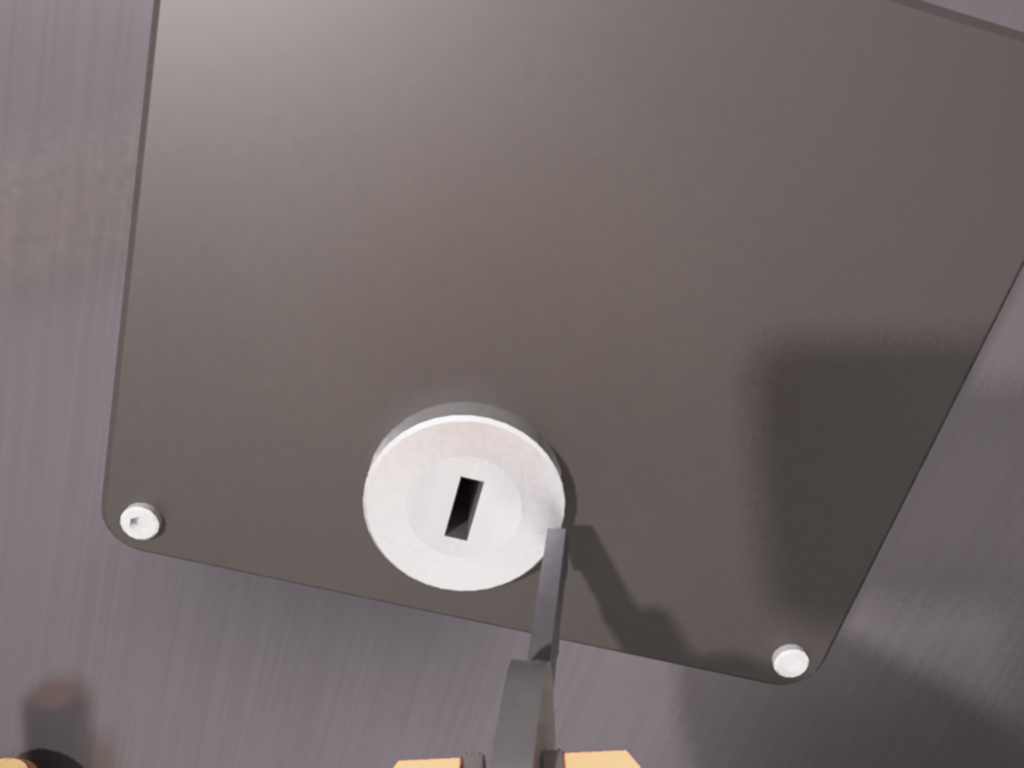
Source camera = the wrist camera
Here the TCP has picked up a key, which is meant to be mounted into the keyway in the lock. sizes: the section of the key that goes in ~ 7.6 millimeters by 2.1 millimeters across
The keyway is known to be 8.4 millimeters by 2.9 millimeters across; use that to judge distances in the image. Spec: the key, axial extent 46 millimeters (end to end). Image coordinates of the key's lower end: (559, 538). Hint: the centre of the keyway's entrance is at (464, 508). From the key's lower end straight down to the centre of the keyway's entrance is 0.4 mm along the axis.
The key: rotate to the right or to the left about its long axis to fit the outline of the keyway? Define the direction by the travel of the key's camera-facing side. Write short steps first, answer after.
Across its tip, its midline runs from (550, 538) to (568, 538)
Matched to the keyway, that would run from (551, 536) to (568, 541)
So it's rolled about 18° to the left
=> right
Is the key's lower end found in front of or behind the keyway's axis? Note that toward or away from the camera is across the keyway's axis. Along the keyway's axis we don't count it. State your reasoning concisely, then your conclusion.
Tip at (559, 538), keyway at (464, 508)
Gap along the axis ≈ 0.4 mm
Pushed straight in, it lands at (559, 536)
Its miss has a component of 30.2 px away from the viewer
Scale that way ≈ 7.28 px/mm
Offset = 30.2 / 7.28 = 4.1 mm
=> behind
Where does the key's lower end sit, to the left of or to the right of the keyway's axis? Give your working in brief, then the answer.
Tip at (559, 538), keyway at (464, 508)
Gap along the axis ≈ 0.4 mm
Pushed straight in, it lands at (559, 536)
Its miss has a component of 94.7 px to the right
Scale that way ≈ 8.43 px/mm
Offset = 94.7 / 8.43 = 11.2 mm
=> right
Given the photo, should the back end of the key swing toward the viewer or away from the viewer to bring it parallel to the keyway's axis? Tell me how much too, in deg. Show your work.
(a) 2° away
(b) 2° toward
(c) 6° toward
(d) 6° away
If it were straight, the key would be seen about 33° from end-on
It's seen about 39° from end-on
Its back end leans 39 - 33 = 6° away from the viewer, so its tip points toward the viewer
=> c
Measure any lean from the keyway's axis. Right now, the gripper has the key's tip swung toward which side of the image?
Right
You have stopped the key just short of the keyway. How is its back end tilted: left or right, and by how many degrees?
Left, 8°
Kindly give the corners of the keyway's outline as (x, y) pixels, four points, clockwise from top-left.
(460, 475), (484, 481), (467, 541), (443, 535)
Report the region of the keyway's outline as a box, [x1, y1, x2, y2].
[443, 475, 484, 541]
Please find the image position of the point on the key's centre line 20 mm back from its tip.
(543, 665)
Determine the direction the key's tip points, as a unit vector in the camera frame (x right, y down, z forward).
[0.13, -0.47, 0.87]
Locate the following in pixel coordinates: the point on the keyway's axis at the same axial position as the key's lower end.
(463, 510)
